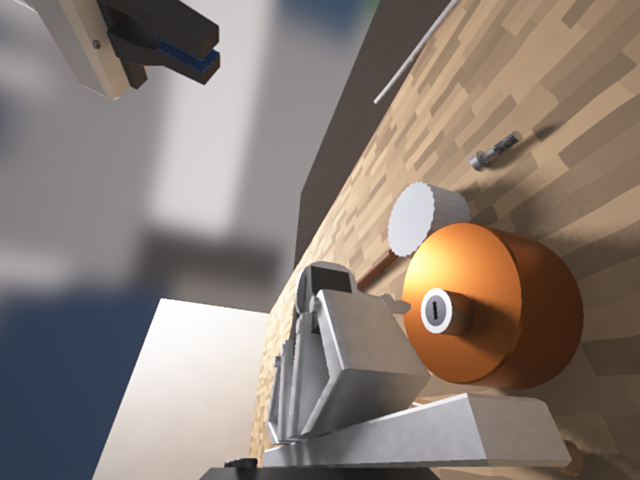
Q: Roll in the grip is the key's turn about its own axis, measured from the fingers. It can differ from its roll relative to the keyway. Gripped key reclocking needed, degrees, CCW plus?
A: +25°
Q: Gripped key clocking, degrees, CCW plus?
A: -25°
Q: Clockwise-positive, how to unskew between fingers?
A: -25°
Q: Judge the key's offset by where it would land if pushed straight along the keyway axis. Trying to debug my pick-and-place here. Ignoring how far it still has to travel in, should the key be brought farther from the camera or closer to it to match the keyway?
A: Closer
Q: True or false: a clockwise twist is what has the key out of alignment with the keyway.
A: True
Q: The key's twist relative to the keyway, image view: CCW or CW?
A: CW
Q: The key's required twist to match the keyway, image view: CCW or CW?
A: CCW
